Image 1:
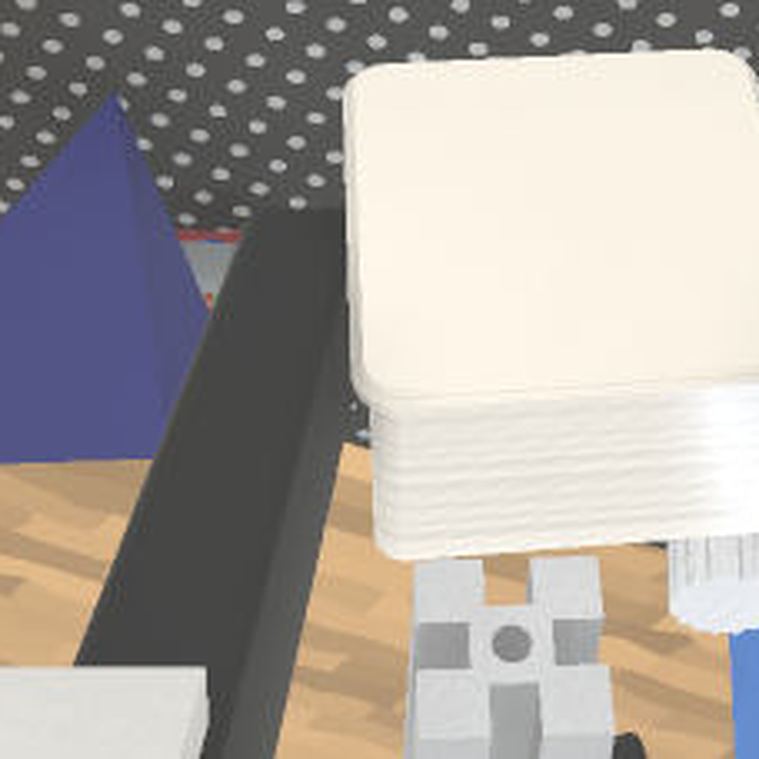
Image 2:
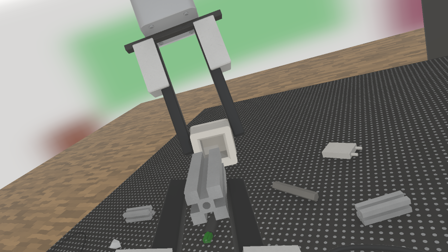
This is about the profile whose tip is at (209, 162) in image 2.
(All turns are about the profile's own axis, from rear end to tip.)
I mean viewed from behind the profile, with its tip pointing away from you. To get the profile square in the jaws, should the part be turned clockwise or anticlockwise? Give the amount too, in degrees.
15° clockwise

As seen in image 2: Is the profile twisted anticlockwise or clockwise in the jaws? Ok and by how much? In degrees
15° anticlockwise

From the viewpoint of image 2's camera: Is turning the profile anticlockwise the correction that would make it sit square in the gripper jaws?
No

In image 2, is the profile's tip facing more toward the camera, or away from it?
Away
